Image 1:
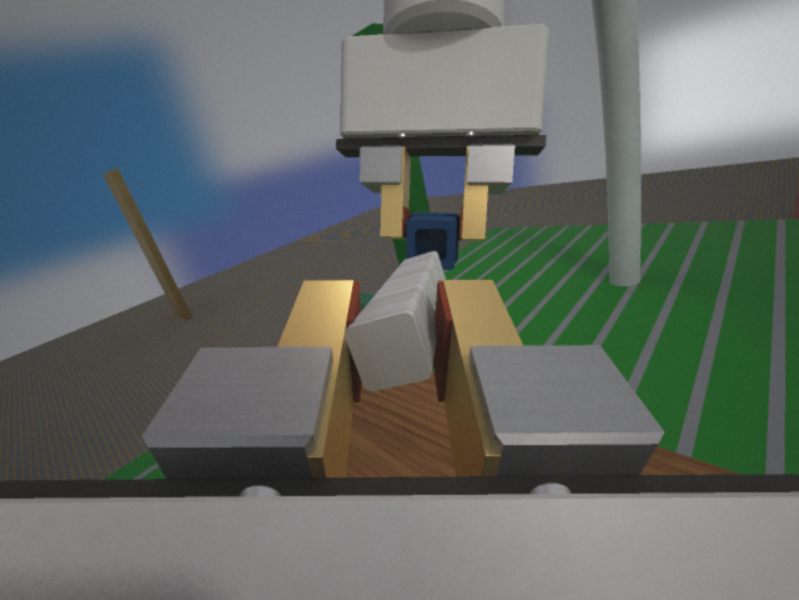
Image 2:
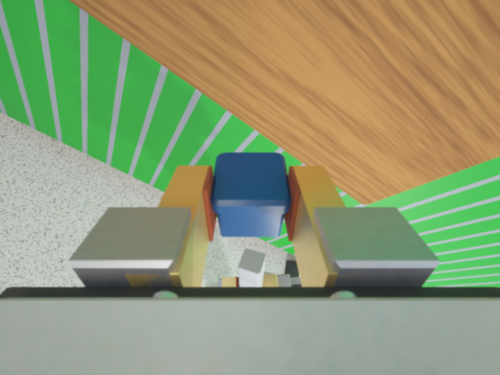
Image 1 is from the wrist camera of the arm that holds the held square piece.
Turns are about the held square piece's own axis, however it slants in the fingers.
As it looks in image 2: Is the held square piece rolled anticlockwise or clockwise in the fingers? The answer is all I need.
clockwise

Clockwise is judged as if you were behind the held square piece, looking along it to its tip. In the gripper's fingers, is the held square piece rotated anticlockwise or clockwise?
anticlockwise

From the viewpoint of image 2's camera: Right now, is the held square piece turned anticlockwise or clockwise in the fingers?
clockwise

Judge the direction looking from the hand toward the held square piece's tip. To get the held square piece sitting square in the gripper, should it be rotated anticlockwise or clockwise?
clockwise

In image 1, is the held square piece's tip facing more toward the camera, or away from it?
away
